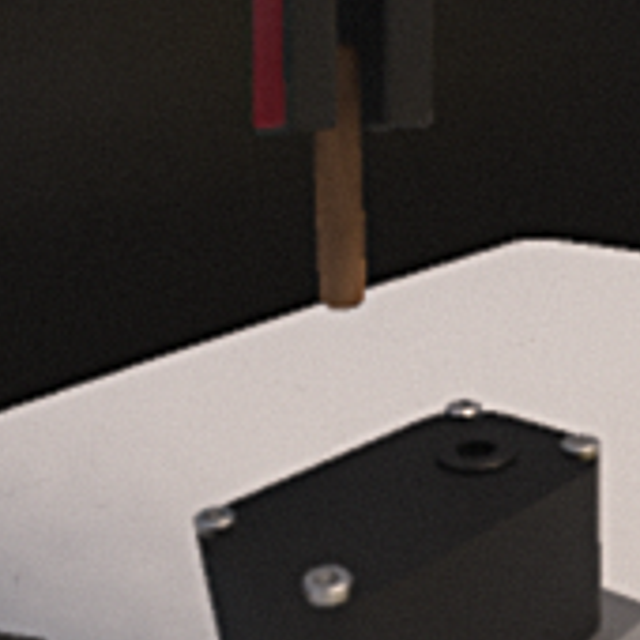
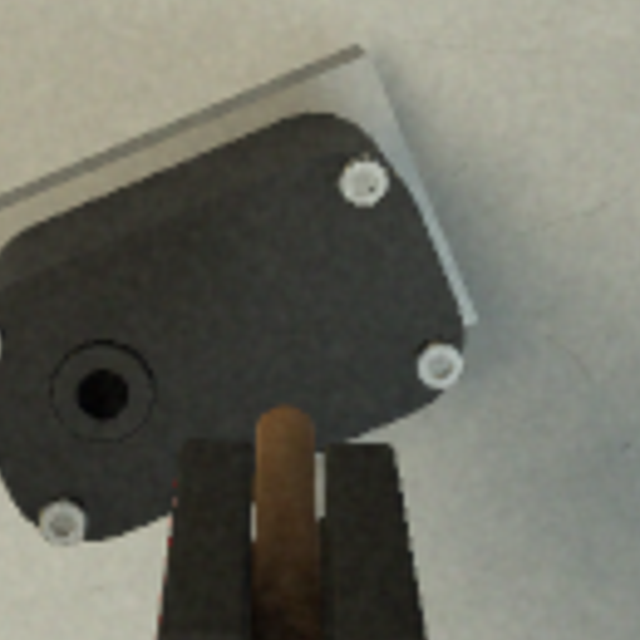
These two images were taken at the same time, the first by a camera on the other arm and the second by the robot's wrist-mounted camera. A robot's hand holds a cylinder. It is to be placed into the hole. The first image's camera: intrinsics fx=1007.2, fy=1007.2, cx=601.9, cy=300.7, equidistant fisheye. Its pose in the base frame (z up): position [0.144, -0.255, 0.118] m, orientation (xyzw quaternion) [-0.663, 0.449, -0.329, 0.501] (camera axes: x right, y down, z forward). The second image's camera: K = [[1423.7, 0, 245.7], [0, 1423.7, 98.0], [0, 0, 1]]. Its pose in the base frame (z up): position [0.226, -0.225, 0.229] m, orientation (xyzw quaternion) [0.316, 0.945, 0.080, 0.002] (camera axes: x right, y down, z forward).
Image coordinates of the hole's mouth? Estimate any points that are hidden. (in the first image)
[475, 448]
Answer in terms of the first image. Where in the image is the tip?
[343, 308]
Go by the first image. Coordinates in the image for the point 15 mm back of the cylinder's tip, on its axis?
[339, 202]
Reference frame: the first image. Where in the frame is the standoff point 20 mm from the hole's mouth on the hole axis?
[468, 333]
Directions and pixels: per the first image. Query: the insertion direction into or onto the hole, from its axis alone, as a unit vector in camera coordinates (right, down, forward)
[0.01, 0.96, 0.28]
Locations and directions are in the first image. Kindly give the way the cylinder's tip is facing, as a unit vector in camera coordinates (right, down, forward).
[0.02, 0.99, 0.13]
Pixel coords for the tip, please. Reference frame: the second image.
[285, 428]
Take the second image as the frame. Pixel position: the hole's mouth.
[102, 394]
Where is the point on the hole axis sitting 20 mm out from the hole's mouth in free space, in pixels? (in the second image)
[93, 455]
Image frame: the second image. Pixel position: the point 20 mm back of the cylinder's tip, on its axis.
[285, 530]
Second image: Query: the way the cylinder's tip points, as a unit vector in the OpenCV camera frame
[0.03, -0.28, 0.96]
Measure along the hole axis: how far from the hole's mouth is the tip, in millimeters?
29.6 mm
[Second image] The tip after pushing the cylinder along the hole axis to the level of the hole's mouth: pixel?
[269, 342]
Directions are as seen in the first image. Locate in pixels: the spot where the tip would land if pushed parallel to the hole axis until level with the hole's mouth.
[363, 494]
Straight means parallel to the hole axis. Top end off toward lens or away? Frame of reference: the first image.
away
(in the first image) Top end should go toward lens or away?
toward
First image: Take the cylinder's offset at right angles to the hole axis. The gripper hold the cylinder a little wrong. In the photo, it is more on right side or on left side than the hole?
Left side
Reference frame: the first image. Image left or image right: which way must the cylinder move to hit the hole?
Image right
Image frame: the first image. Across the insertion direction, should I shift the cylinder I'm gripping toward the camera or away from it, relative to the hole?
I should shift it away from the camera.
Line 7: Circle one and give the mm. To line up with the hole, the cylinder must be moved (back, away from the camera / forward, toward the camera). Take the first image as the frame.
Back, away from the camera, 13.7 mm
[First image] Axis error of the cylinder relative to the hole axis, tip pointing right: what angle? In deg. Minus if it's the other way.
-1
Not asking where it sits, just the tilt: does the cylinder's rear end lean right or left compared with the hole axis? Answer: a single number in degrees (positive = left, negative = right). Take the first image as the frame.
-1
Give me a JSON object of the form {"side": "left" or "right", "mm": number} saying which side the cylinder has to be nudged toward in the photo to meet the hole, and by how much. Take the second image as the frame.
{"side": "left", "mm": 22.0}
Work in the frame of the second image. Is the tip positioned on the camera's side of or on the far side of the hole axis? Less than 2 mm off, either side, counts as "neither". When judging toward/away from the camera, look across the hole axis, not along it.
camera's side
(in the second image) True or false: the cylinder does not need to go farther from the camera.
False
